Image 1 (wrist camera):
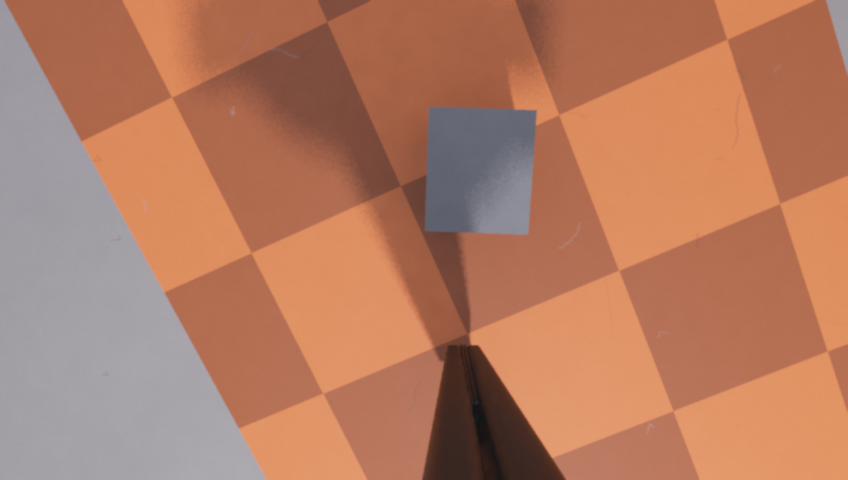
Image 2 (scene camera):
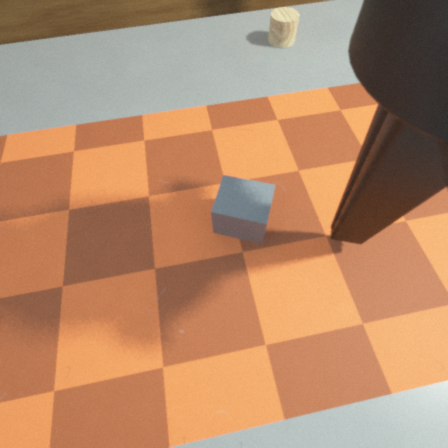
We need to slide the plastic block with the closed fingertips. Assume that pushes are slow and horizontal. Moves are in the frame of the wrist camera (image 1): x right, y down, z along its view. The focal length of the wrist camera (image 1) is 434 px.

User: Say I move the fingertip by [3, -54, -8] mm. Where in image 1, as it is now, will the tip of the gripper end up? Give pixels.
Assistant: [474, 204]

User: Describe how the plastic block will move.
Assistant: It slides along with almost no turn.

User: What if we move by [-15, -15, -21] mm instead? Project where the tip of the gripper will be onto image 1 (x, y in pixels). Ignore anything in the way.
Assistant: [415, 340]

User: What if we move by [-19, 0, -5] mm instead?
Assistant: [404, 375]
